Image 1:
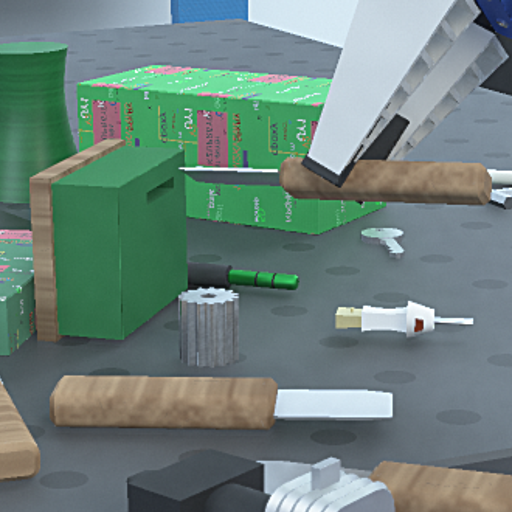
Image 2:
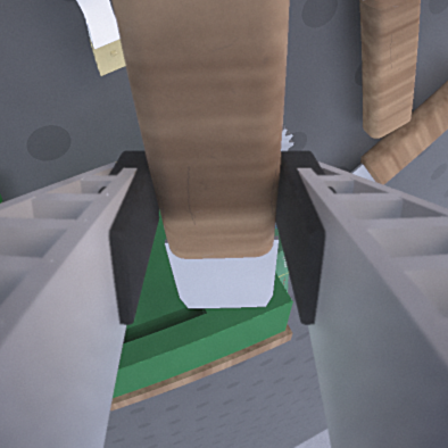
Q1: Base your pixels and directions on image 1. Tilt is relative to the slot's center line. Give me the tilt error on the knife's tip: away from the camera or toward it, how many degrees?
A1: Toward the camera, 2°

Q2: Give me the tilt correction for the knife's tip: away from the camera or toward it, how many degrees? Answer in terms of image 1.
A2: Away from the camera, 2°

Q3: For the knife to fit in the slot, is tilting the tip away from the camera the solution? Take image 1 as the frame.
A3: Yes

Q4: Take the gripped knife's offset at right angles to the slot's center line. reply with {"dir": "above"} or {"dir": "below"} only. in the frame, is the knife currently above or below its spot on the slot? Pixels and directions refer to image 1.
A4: {"dir": "above"}

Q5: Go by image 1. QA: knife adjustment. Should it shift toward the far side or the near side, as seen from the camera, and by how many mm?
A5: Far side, 21 mm

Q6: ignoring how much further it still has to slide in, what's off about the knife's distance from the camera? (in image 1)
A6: it's too close

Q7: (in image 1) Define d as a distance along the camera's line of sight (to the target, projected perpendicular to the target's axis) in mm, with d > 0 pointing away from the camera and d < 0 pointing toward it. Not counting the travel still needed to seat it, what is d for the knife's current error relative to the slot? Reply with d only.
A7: -21
